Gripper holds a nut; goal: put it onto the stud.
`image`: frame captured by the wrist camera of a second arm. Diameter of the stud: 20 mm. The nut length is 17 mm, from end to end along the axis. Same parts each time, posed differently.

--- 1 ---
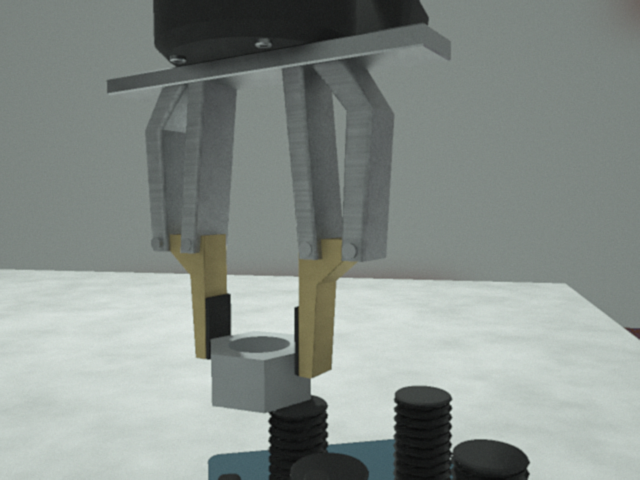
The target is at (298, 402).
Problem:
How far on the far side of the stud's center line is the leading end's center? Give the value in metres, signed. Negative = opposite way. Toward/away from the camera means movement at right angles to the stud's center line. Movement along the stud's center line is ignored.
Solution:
0.0089

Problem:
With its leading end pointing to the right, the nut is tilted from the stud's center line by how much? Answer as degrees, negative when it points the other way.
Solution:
0

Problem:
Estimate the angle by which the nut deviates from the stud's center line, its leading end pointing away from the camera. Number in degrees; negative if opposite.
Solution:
1
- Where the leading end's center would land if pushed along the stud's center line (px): (259, 394)

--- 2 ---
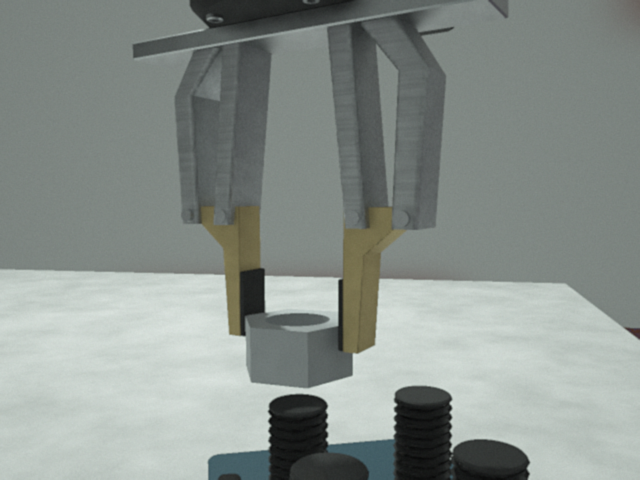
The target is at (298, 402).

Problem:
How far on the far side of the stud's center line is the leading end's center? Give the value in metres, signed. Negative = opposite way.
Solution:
0.0000

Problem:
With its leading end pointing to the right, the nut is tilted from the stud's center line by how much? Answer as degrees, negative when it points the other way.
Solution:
0

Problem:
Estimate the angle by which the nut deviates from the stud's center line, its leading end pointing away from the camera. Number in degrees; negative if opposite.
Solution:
0
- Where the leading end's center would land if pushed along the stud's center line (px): (298, 402)

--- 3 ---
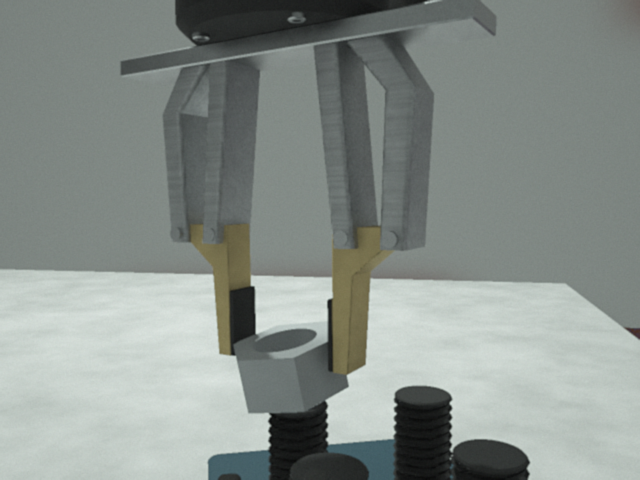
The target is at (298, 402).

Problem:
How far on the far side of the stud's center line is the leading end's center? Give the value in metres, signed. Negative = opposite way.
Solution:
-0.0014

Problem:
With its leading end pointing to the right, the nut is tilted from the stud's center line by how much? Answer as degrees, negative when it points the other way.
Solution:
11

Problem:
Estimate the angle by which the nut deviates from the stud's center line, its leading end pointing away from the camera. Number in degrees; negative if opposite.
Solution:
4
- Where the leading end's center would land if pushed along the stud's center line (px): (294, 404)

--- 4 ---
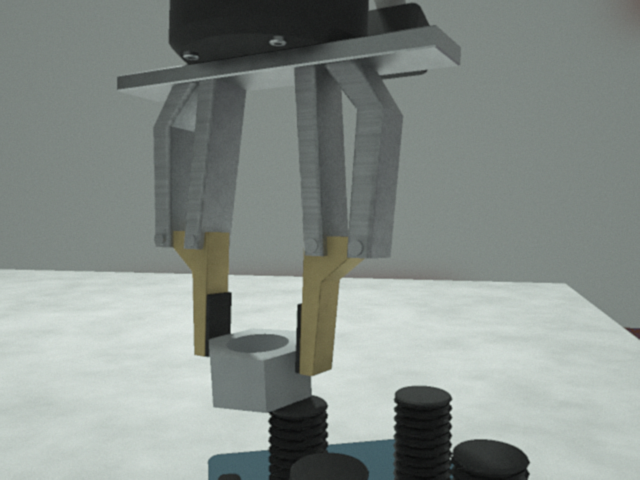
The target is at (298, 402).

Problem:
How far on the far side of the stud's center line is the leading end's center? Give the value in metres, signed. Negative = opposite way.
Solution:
0.0083

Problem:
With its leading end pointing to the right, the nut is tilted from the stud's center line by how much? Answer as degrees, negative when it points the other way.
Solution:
2

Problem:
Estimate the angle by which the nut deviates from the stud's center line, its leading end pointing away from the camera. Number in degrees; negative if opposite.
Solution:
3
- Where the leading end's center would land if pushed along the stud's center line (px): (260, 395)

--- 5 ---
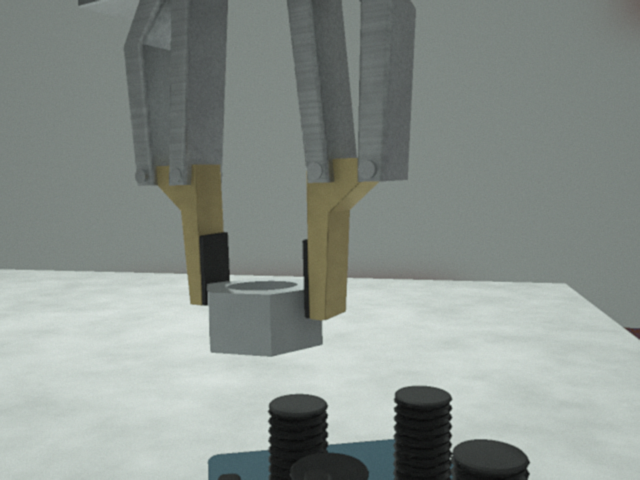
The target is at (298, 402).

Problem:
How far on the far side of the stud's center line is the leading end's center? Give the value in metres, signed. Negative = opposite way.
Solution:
-0.0136

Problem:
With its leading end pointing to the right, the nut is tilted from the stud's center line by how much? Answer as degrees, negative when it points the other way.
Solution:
1

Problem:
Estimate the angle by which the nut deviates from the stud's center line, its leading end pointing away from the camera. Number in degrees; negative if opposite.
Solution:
-1
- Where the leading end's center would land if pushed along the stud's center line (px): (265, 419)

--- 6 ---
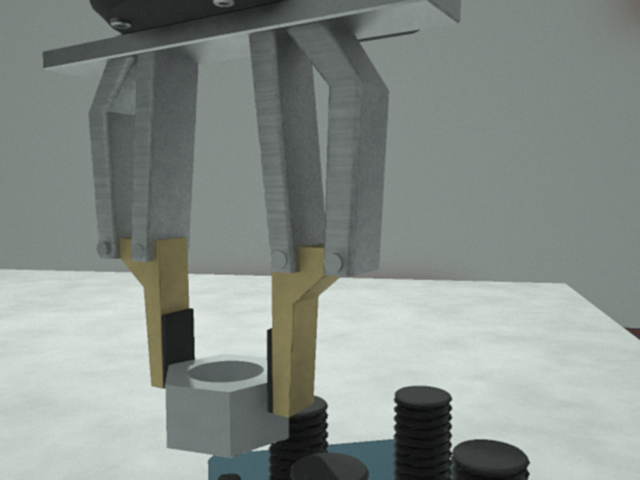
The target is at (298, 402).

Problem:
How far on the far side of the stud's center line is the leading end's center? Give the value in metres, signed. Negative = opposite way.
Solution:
-0.0247

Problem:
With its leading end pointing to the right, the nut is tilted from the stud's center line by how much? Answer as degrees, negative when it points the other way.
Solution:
0

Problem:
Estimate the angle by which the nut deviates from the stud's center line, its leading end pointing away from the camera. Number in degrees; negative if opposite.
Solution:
0
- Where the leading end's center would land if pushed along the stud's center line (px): (227, 435)

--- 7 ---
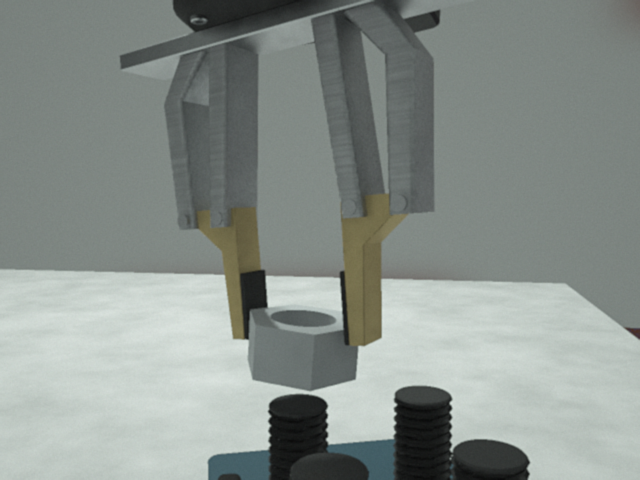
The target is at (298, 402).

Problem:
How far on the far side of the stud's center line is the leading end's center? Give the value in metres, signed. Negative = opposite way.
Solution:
-0.0033

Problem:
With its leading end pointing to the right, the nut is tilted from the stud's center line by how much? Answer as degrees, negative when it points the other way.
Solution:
-4

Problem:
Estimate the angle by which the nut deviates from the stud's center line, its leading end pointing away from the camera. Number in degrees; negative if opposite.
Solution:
3
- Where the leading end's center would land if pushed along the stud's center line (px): (300, 406)

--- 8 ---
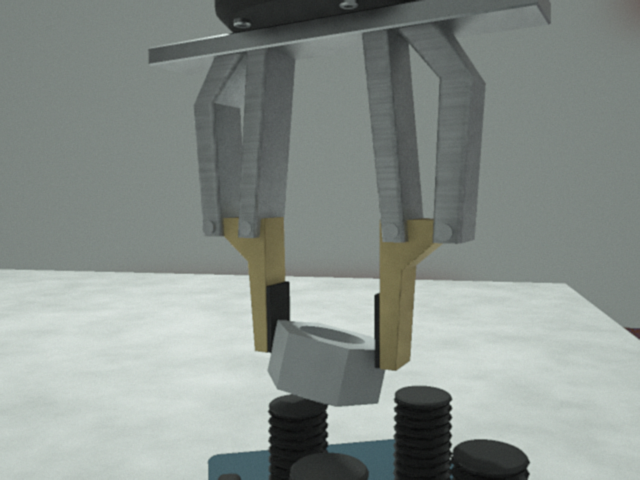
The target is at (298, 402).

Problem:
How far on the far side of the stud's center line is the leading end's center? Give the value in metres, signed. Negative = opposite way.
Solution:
-0.0073

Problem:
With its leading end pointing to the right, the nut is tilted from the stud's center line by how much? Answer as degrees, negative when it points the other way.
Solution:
-12

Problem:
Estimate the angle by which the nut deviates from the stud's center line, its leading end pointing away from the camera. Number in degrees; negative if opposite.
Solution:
-3
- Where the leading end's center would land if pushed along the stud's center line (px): (321, 410)
